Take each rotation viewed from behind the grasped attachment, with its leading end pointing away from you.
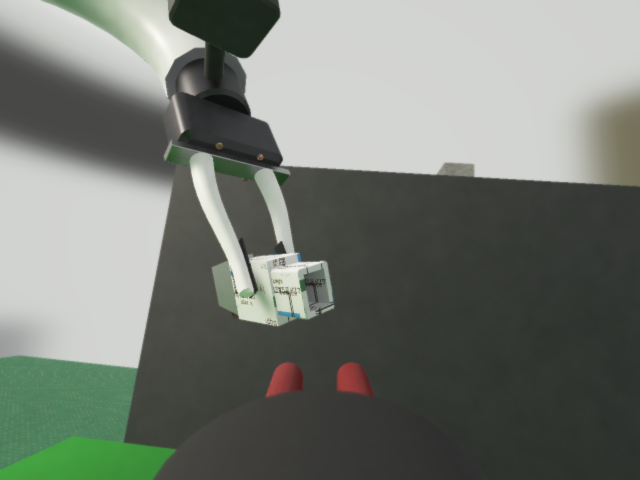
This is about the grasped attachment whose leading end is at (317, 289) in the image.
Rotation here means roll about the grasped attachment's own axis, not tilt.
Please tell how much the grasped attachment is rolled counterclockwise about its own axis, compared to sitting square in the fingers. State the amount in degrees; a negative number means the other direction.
-13
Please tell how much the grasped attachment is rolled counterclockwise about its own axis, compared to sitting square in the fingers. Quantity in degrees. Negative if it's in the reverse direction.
-13
